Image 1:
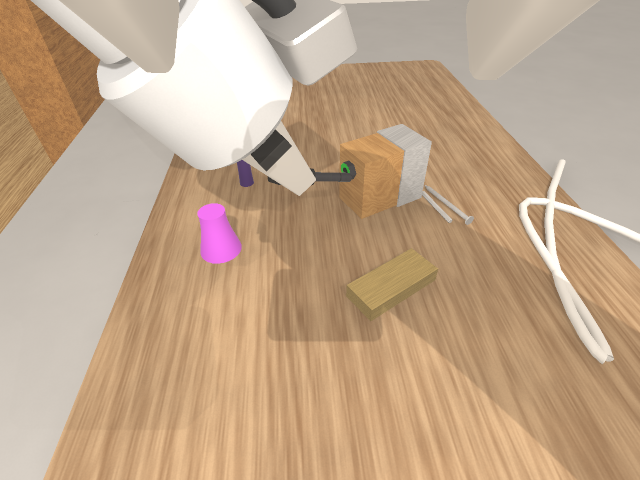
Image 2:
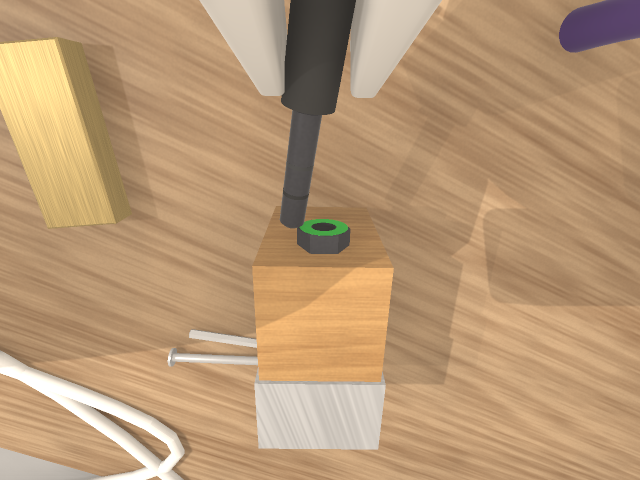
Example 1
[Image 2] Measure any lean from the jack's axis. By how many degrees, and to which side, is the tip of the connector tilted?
8° to the left
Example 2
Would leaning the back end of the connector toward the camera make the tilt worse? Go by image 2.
Yes
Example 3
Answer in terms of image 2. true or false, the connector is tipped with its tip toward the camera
false
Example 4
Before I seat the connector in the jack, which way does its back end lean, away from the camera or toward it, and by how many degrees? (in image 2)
Toward the camera, by 15 degrees.
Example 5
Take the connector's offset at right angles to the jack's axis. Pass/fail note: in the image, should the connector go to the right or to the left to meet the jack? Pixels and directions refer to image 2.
To the right
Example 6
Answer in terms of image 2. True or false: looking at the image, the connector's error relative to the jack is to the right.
False
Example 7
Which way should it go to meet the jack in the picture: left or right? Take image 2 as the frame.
Right
